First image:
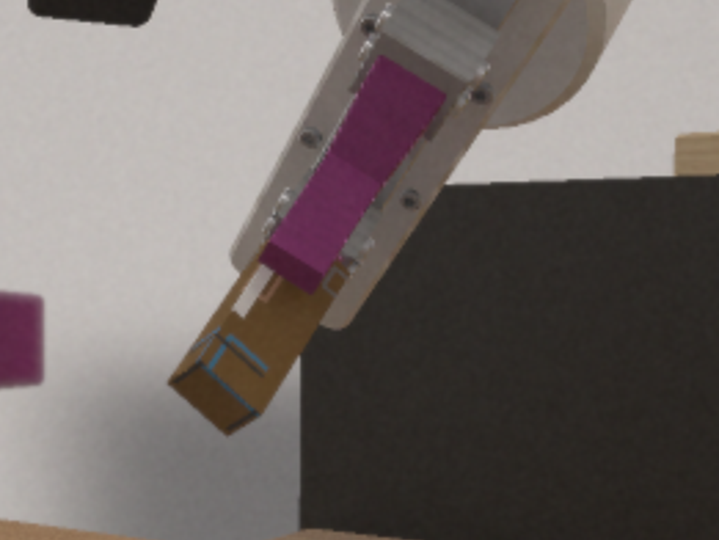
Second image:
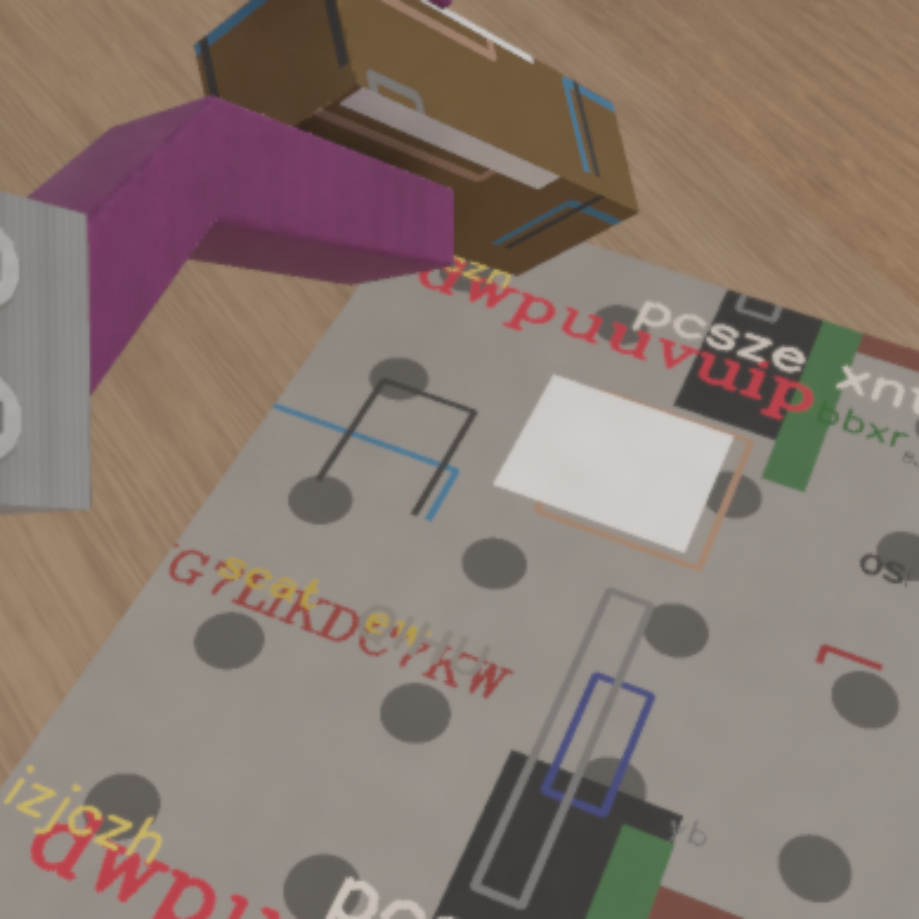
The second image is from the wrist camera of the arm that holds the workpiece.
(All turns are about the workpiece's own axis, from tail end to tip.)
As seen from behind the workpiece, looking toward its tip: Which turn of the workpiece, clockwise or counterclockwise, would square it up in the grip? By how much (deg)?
clockwise, 16°
